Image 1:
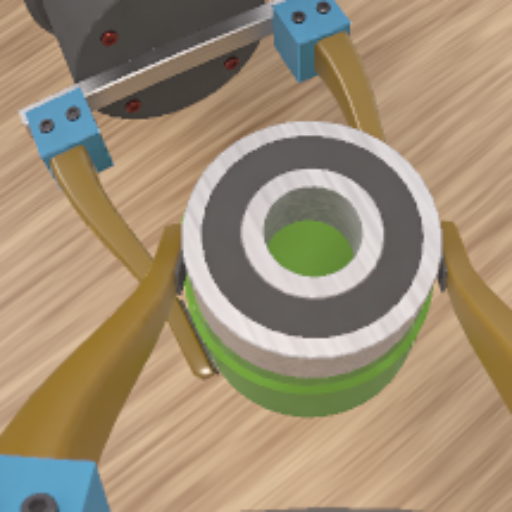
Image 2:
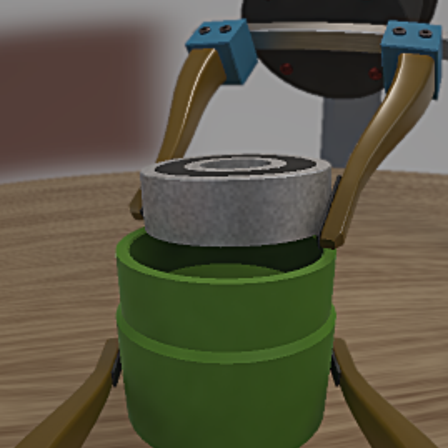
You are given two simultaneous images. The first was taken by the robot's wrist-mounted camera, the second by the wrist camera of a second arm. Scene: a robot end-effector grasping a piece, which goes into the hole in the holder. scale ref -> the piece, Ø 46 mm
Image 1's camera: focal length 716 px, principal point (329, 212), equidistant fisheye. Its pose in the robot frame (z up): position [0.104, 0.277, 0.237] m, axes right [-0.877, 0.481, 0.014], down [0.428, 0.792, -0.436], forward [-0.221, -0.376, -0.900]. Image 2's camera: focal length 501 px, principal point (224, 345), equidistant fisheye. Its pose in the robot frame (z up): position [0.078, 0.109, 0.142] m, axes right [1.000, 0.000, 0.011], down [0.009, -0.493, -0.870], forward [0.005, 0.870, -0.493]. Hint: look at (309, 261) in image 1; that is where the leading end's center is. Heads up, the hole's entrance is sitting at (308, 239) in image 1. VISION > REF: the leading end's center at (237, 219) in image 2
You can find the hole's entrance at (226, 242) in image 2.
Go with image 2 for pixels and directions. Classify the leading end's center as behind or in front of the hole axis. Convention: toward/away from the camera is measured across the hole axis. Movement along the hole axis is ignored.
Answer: Behind
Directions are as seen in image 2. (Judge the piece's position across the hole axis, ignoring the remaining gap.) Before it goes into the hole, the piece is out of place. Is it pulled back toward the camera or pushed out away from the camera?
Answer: Pushed out
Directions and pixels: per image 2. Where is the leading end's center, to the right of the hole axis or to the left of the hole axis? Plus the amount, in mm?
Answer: 3 mm right
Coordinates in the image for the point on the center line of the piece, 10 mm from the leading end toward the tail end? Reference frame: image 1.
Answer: (312, 240)
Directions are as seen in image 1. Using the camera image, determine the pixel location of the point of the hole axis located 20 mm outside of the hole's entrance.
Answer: (308, 193)
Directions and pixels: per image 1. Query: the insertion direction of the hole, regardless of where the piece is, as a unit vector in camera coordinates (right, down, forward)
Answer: [-0.02, 0.44, 0.90]
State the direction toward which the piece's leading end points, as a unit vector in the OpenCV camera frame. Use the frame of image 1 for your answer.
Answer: [-0.07, 0.44, 0.90]
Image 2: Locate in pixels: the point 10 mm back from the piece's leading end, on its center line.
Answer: (236, 180)
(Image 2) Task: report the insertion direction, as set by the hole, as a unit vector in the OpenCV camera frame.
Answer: [0.00, 0.87, 0.49]
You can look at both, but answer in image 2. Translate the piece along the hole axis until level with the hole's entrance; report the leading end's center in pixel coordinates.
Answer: (237, 235)
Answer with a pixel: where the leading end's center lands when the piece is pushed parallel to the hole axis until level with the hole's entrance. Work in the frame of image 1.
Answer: (309, 269)
